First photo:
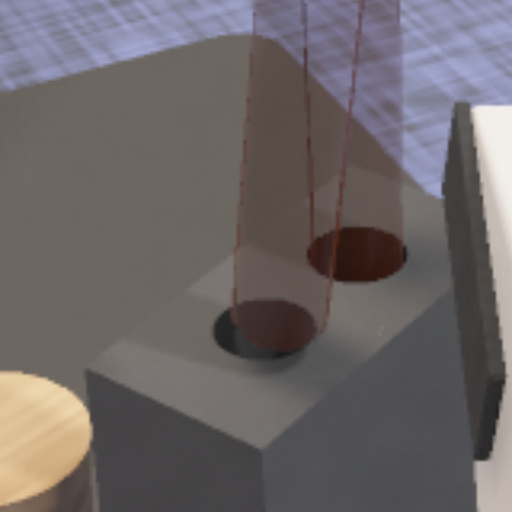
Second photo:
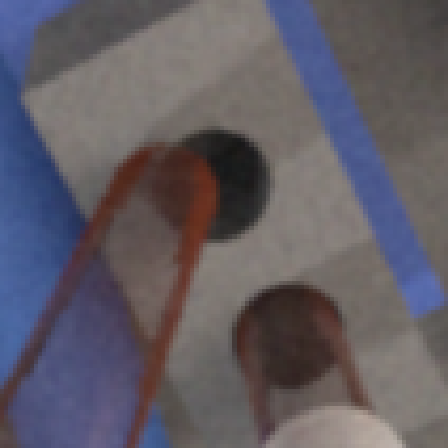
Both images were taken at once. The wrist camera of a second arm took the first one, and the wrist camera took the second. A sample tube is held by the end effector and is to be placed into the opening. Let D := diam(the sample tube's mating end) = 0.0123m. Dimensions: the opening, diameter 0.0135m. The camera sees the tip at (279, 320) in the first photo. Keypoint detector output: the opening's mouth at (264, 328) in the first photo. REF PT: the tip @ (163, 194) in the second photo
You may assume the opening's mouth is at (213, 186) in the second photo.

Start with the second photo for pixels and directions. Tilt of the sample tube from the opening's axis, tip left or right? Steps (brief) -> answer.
Tip at (163, 194)
50 mm back along its center line: (98, 349)
If it were straight, that would be at (181, 324)
The difference has a component of 81.5 px left
At about 11.22 px/mm, that's 81.5 / 11.22 = 7.3 mm
Its back end leans asin(7.3 / 50) = 8° that way, so its tip points right
=> right

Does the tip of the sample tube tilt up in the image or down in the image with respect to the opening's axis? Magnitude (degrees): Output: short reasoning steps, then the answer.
Tip at (163, 194)
50 mm back along its center line: (98, 349)
If it were straight, that would be at (181, 324)
The difference has a component of 28.4 px down in the image
At about 10.69 px/mm, that's 28.4 / 10.69 = 2.7 mm
Its back end leans asin(2.7 / 50) = 3° that way, so its tip points up in the image
=> 3 degrees up
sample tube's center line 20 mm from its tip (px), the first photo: (290, 198)
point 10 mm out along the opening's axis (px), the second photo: (218, 207)
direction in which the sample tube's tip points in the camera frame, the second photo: [0.19, -0.47, 0.86]
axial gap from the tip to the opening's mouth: 5.4 mm
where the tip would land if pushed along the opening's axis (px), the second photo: (162, 183)
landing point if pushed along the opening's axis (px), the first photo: (280, 354)

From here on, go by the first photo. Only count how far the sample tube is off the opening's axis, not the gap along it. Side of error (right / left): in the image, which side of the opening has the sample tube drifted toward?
Right

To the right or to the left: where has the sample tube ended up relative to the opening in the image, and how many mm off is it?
To the right, 1.9 mm

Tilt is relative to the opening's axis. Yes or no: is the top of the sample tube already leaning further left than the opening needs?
no

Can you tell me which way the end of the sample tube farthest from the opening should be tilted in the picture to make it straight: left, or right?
Left
